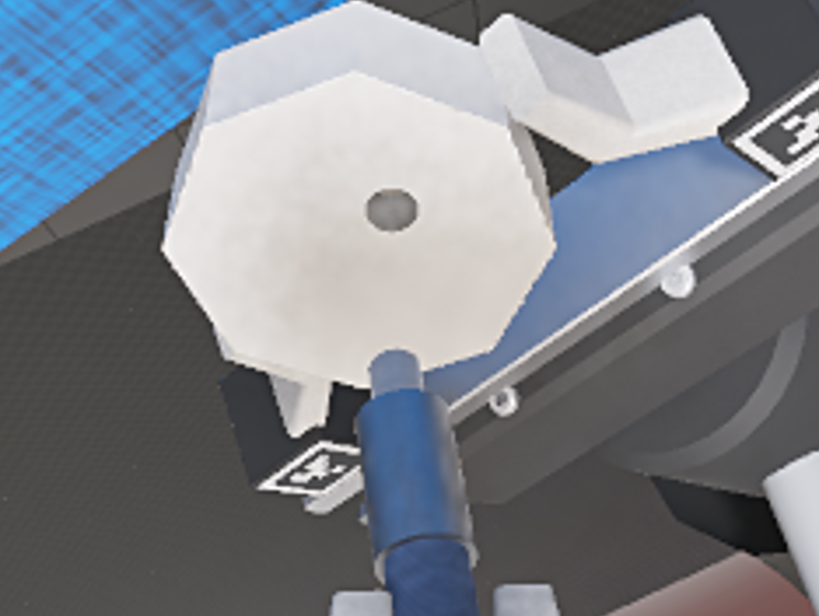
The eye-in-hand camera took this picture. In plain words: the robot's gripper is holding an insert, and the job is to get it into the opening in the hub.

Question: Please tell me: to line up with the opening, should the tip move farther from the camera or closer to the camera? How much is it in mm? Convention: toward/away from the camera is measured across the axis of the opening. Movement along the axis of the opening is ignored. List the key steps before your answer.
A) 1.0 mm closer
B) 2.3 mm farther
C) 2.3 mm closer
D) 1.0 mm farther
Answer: Tip at [393, 365], opening at [391, 210]
Gap along the axis ≈ 24.2 mm
Pushed straight in, it lands at [392, 226]
Its miss has a component of 15.7 px farther from the camera
Scale that way ≈ 6.88 px/mm
Offset = 15.7 / 6.88 = 2.3 mm
So: C

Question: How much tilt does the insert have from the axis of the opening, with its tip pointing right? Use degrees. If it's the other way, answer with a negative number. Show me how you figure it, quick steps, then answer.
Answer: Tip at [393, 365]
20 mm back along its center line: [419, 521]
If it were straight, that would be at [395, 511]
The difference has a component of 23.7 px right
At about 10.49 px/mm, that's 23.7 / 10.49 = 2.3 mm
Its back end leans asin(2.3 / 20) = 7° that way, so its tip points left
So: -7

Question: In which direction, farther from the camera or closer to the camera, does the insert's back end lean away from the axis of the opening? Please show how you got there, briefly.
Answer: Tip at [393, 365]
20 mm back along its center line: [419, 521]
If it were straight, that would be at [395, 511]
The difference has a component of 11.7 px farther from the camera
At about 6.71 px/mm, that's 11.7 / 6.71 = 1.7 mm
Its back end leans asin(1.7 / 20) = 5° that way, so its tip points closer to the camera
So: farther
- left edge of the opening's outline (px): [364, 210]
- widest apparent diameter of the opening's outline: 54 px
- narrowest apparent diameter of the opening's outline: 44 px
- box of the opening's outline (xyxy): [365, 188, 418, 231]
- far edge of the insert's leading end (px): [393, 383]
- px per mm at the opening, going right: 8.5
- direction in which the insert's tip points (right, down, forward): [-0.14, -0.78, 0.61]
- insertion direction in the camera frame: [-0.03, -0.73, 0.69]
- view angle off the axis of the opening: 36°
